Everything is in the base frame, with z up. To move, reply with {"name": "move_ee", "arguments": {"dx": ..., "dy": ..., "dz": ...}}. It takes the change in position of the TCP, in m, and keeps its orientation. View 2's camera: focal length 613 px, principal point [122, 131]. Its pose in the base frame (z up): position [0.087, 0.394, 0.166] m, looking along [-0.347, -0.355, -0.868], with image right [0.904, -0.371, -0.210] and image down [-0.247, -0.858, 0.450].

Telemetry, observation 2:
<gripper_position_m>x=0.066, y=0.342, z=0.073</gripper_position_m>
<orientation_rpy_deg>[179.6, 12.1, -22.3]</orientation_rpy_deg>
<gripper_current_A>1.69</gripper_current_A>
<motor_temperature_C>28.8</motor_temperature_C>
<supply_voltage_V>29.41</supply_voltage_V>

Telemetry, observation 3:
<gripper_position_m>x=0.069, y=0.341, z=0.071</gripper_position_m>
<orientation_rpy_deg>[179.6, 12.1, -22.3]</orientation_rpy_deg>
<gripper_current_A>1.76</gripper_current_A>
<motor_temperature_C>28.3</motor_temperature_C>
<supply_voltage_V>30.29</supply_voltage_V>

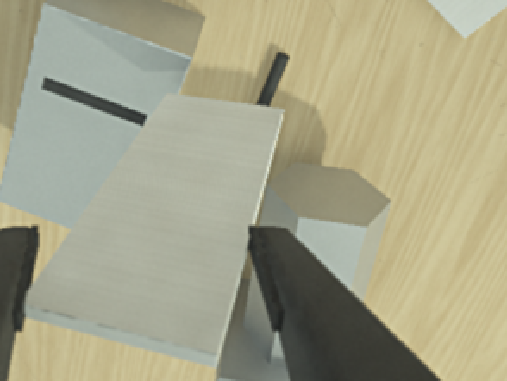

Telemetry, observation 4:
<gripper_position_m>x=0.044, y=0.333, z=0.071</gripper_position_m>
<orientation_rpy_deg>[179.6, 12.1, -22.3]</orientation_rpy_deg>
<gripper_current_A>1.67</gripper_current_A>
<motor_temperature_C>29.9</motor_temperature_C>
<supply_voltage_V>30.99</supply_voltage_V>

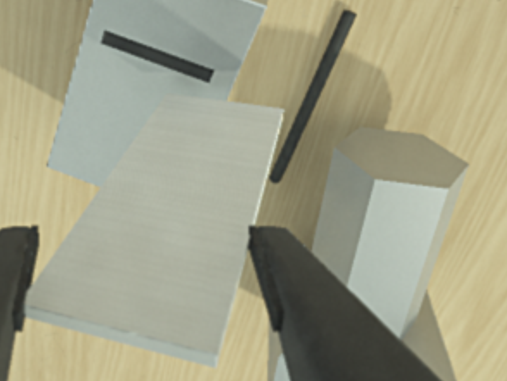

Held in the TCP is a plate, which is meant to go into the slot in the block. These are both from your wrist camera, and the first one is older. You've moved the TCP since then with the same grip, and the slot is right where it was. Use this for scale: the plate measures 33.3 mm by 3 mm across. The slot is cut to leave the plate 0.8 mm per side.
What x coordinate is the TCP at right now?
0.044 m
